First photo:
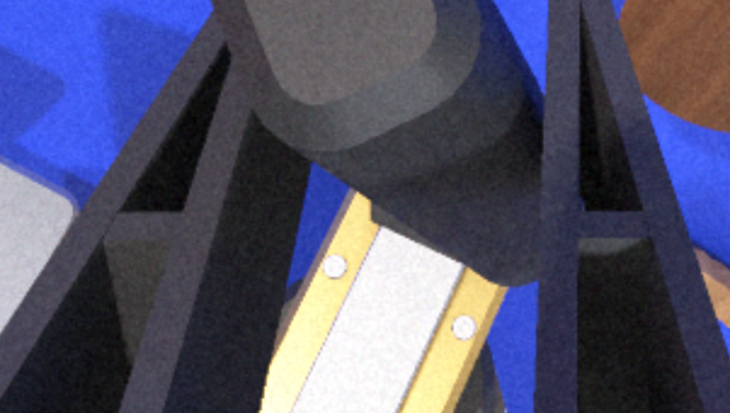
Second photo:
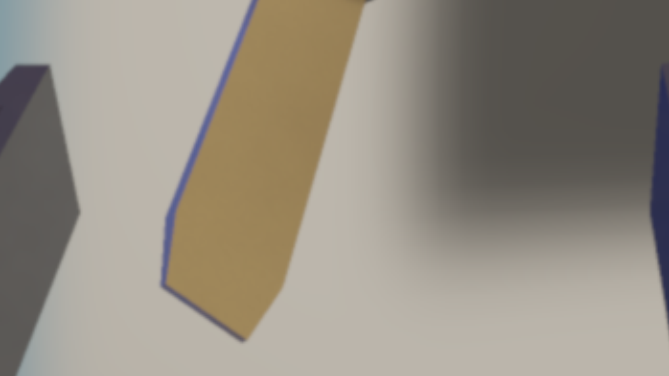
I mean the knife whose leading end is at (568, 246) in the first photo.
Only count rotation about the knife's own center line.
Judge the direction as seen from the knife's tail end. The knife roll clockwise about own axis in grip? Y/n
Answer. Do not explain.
No
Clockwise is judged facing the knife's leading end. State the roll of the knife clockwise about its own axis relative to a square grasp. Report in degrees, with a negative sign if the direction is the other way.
25.0
